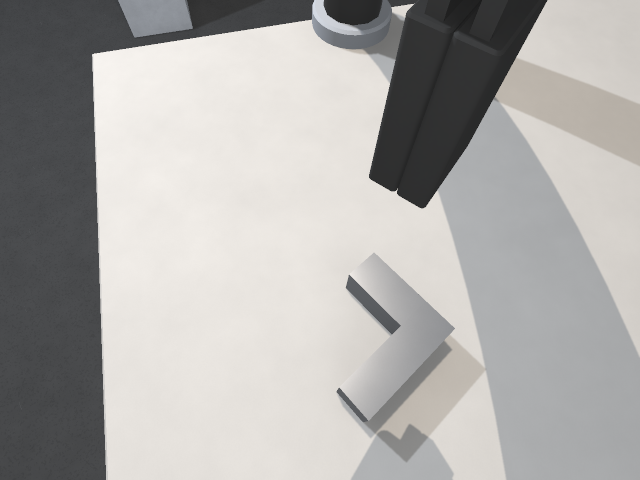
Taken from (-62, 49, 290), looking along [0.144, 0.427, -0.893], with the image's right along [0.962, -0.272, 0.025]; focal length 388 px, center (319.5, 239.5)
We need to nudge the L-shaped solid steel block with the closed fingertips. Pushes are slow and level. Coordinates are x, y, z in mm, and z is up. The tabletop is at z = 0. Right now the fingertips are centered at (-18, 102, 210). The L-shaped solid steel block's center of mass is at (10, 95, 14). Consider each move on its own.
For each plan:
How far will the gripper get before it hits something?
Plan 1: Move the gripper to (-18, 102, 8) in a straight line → All the way
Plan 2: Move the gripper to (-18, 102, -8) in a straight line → About 211 mm
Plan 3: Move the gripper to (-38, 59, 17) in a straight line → About 187 mm
